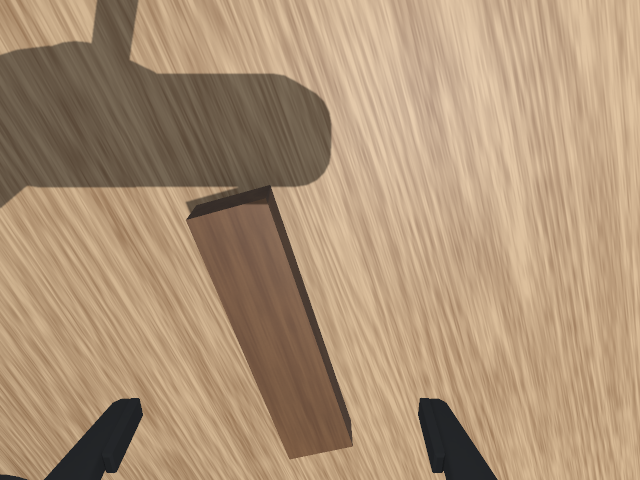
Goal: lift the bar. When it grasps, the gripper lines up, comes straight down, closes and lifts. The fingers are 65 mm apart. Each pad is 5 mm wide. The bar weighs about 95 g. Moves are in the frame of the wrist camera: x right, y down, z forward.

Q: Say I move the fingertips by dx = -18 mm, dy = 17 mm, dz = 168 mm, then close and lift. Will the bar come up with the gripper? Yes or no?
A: Yes
